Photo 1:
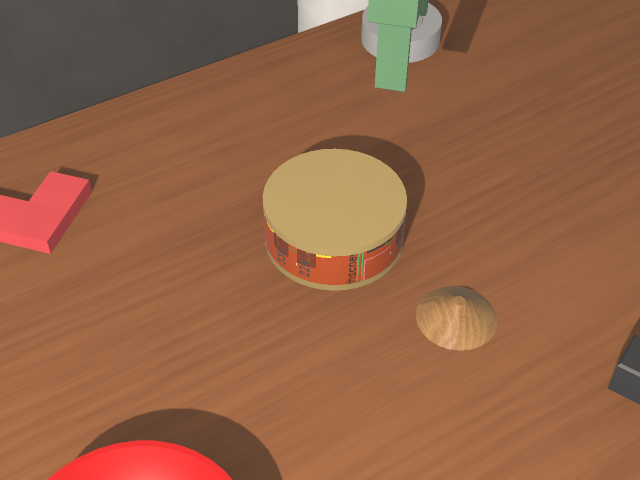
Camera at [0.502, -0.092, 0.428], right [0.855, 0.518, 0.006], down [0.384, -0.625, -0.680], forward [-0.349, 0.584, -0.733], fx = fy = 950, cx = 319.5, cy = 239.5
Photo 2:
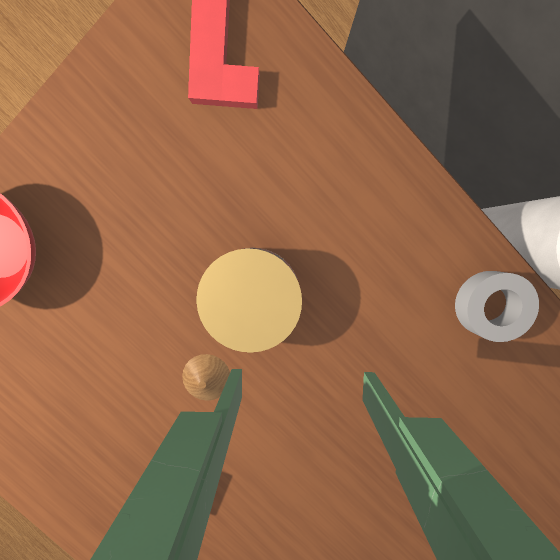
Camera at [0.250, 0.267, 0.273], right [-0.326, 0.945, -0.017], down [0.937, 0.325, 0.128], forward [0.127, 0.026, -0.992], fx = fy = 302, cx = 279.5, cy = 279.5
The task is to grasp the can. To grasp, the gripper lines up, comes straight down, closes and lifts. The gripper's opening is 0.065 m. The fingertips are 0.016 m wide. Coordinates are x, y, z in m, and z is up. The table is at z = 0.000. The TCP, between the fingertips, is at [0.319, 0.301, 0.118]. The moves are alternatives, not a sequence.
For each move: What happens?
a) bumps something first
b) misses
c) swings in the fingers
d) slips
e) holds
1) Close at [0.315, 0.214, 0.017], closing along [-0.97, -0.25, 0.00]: d
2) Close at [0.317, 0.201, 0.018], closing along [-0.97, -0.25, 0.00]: b
